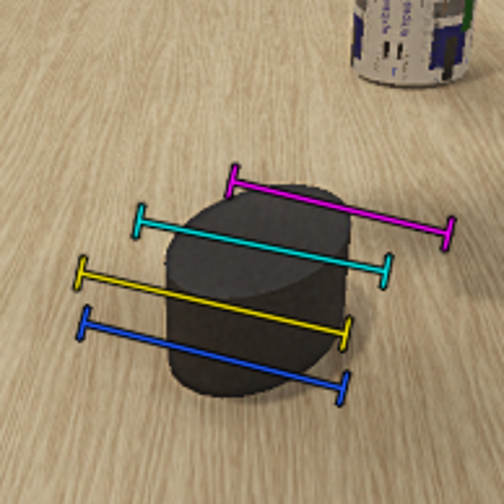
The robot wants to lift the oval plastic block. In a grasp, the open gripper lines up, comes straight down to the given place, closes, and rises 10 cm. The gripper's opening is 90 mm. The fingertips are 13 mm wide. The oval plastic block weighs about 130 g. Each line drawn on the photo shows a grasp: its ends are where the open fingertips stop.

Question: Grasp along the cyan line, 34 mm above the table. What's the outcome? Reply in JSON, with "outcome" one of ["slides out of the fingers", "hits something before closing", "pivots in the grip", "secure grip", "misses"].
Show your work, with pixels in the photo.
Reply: Open fingertips: [138, 221] and [386, 271]
Way in: clear.
The fingers overlap it by 4 mm from their tips.
Width at the pads: 54 mm
Once gripped, the pads press on it head-on.
Weight: about 130 g
Center of mass: [259, 283], 0 mm horizontally from the middle of where it's gripped
The pads can hold that.
Answer: {"outcome": "secure grip"}
